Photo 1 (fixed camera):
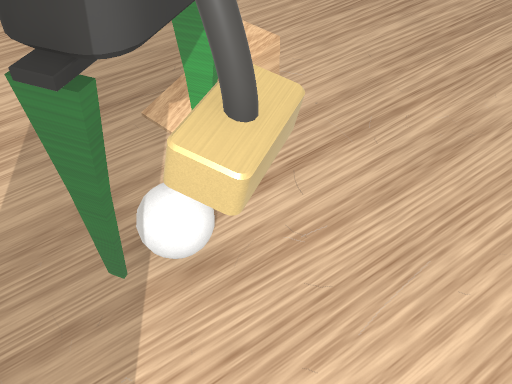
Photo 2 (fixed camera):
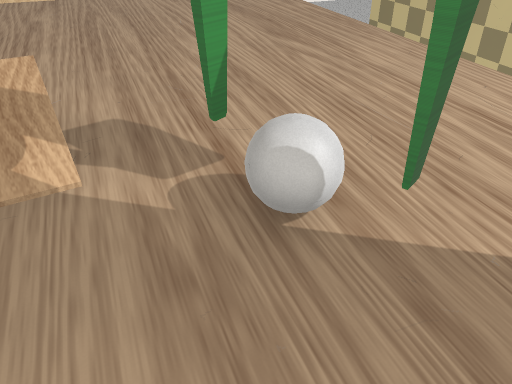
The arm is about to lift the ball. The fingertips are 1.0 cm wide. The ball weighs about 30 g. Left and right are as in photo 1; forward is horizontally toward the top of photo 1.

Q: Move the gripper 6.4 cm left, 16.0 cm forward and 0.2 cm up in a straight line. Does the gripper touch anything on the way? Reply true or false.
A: false
